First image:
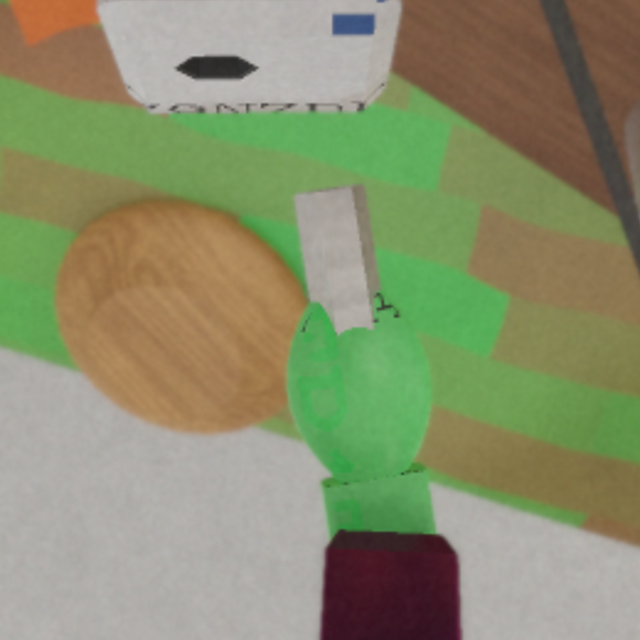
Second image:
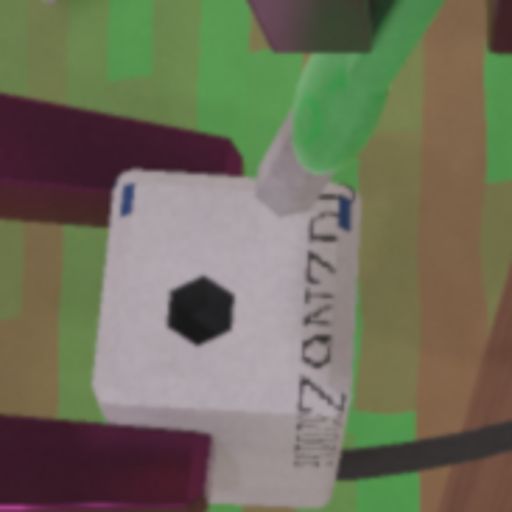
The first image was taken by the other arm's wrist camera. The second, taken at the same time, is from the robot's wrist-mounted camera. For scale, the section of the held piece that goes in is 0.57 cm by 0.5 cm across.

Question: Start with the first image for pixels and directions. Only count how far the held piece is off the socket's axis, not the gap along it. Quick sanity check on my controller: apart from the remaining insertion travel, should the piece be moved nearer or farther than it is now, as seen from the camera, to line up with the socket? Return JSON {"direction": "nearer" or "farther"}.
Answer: {"direction": "nearer"}

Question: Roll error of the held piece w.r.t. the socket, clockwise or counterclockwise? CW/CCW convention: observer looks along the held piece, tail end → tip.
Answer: clockwise

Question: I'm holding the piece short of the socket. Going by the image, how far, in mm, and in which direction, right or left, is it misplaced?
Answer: 8.7 mm, right

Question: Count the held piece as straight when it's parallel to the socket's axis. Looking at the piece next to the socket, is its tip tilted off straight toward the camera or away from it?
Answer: Its tip is tilted off toward the camera.

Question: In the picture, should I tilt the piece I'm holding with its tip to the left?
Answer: No

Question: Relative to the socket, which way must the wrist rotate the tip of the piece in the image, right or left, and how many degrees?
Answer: Right, 8 degrees
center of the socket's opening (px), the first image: (216, 68)
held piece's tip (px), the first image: (329, 189)
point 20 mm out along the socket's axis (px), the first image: (214, 330)
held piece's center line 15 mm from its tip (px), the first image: (358, 377)
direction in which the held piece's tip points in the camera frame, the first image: [-0.15, -0.99, 0.03]
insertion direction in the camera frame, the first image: [0.00, -0.96, 0.29]
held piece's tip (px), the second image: (283, 190)
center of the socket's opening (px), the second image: (200, 310)
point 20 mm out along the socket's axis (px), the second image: (190, 230)
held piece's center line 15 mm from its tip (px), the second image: (338, 99)
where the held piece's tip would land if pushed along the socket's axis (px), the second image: (282, 223)
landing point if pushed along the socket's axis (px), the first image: (327, 93)
